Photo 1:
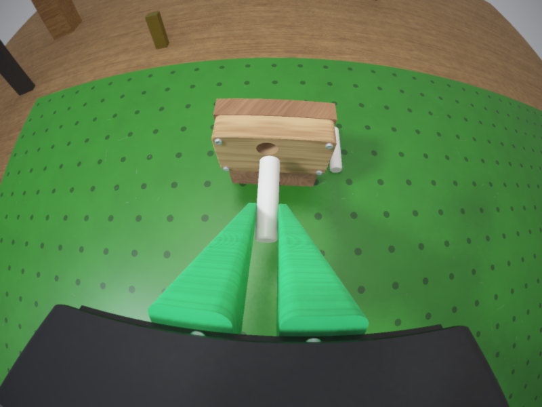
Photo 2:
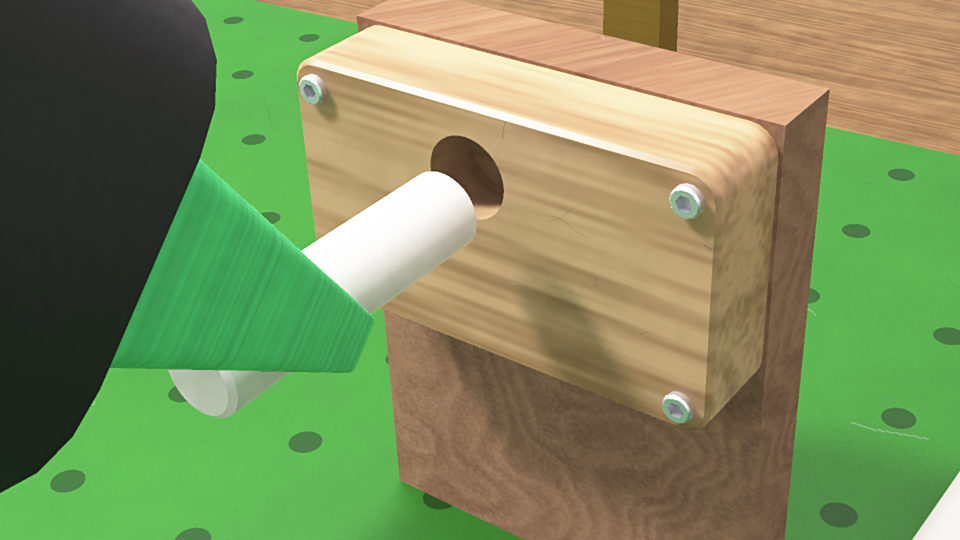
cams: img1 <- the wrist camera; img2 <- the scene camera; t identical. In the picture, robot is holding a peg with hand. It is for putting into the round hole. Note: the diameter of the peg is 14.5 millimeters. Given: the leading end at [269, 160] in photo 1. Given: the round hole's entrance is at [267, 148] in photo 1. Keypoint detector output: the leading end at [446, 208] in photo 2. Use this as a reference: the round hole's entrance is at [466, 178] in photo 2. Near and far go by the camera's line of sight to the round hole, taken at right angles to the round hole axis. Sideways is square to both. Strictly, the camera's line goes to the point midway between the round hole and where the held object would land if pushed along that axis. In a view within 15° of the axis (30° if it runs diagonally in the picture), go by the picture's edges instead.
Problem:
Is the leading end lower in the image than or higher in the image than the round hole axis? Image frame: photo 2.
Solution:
Lower

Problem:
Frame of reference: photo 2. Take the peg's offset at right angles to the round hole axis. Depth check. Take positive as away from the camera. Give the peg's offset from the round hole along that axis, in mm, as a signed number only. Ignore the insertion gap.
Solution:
-1.1

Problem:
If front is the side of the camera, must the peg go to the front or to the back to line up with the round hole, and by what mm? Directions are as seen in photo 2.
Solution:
To the back, 1.1 mm.

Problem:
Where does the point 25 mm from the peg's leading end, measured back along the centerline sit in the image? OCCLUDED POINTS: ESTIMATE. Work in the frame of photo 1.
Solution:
[268, 191]

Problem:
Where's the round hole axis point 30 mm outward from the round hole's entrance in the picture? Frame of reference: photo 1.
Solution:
[265, 185]

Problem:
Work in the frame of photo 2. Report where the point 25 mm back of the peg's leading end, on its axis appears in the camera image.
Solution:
[351, 273]

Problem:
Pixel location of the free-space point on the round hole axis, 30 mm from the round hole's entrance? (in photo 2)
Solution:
[355, 252]

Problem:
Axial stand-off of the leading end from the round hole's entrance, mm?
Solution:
9.0 mm

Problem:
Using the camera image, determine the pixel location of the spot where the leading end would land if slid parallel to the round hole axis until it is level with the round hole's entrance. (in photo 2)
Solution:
[477, 186]

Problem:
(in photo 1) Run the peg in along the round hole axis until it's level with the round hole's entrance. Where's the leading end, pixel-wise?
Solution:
[270, 149]
